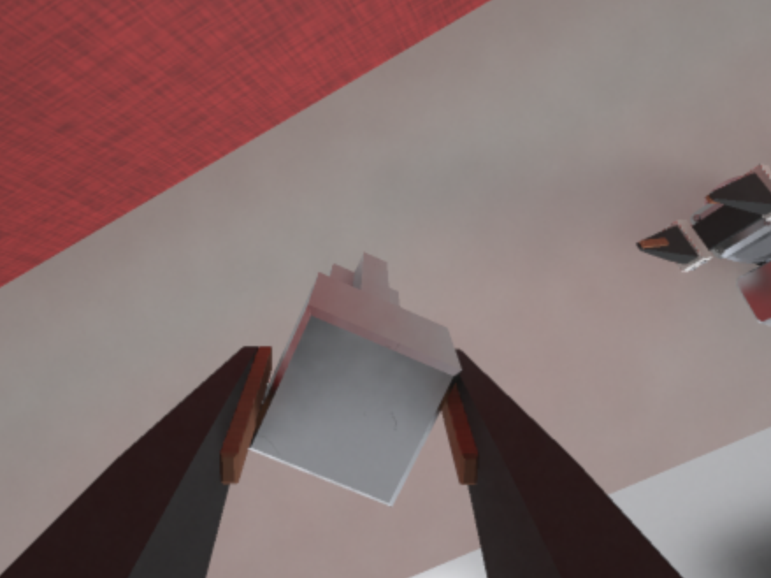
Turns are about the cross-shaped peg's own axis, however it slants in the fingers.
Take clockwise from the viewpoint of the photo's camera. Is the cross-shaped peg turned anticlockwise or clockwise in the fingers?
clockwise
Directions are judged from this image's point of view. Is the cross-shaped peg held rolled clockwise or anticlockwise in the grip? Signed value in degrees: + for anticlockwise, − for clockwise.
-22.8
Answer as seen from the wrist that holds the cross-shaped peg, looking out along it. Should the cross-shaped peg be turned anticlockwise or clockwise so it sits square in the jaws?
anticlockwise
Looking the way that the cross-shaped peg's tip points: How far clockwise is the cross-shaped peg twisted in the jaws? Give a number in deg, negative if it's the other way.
22.8
